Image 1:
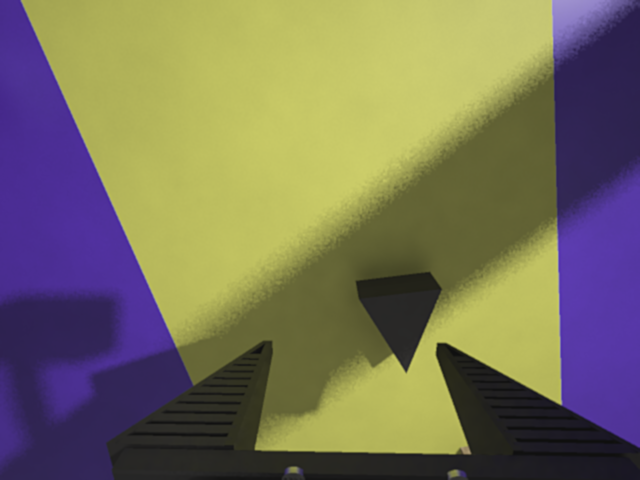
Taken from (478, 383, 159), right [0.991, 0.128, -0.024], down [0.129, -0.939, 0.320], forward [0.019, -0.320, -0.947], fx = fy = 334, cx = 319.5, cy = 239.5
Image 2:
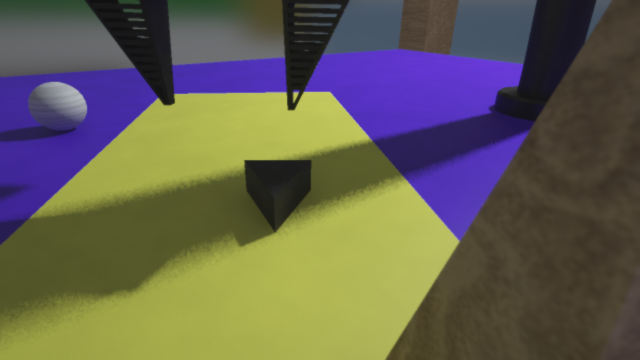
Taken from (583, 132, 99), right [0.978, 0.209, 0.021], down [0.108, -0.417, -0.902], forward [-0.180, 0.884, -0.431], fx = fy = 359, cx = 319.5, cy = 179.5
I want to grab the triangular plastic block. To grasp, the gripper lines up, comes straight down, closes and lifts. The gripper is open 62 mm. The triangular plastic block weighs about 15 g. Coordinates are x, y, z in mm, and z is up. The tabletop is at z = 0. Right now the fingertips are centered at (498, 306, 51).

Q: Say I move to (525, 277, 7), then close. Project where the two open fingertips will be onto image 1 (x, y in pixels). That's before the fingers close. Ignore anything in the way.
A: (332, 346) and (449, 347)

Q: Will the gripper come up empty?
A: No

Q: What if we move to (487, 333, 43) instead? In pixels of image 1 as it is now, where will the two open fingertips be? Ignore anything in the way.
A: (254, 268) and (418, 269)
